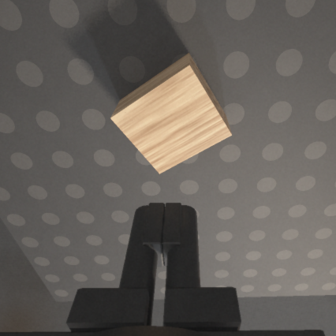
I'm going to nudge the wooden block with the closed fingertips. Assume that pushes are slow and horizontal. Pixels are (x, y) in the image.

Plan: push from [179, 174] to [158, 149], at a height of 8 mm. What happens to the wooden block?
It slides, and turns clockwise by about 20° (seen from above).
